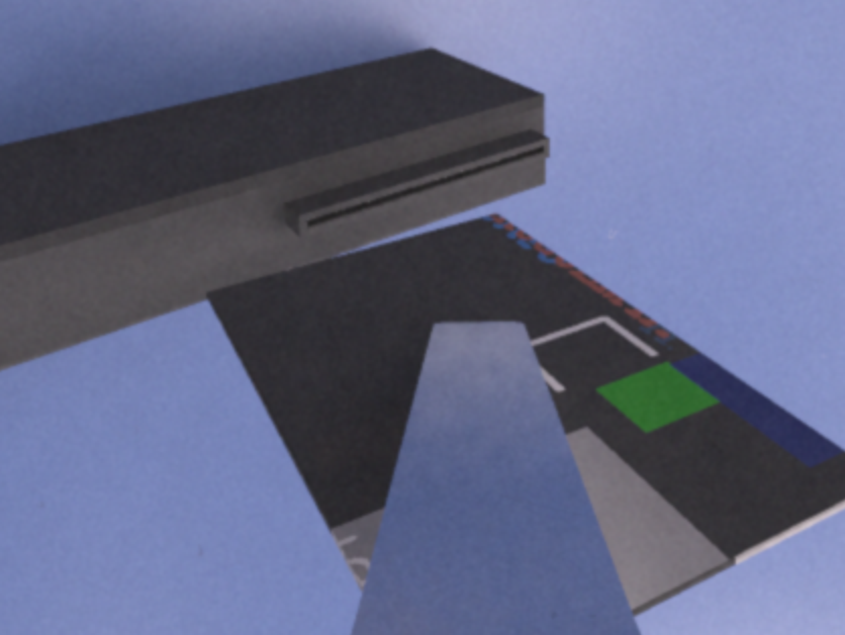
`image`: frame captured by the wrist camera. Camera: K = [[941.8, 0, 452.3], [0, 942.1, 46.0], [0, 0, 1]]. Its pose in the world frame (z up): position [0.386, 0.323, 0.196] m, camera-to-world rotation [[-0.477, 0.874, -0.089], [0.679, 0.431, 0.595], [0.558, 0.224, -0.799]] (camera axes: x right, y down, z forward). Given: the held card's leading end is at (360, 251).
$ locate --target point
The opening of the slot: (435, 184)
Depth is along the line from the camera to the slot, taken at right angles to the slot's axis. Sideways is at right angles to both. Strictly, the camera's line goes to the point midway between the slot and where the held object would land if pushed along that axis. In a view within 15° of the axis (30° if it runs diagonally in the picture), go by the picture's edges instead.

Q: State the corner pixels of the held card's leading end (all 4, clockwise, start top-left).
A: (213, 289), (489, 214), (489, 218), (214, 294)

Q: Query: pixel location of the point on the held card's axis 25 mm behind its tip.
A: (420, 312)

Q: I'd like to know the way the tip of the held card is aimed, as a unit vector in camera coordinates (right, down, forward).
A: [-0.45, -0.18, 0.88]

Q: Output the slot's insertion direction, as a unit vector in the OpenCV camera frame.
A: [-0.56, -0.22, 0.80]

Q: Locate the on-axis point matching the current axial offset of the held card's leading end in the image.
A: (463, 201)

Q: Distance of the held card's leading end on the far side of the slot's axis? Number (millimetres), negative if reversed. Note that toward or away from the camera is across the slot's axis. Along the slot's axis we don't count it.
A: -13.1

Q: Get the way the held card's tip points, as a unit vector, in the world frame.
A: [-0.02, 0.14, -0.99]

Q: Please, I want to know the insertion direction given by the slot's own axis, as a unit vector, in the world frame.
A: [0.00, 0.00, -1.00]

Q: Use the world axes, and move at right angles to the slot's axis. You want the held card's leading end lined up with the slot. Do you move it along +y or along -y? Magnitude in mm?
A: 15.6 mm +y

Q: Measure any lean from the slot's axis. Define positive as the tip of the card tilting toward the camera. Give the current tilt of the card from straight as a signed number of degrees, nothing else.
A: -8
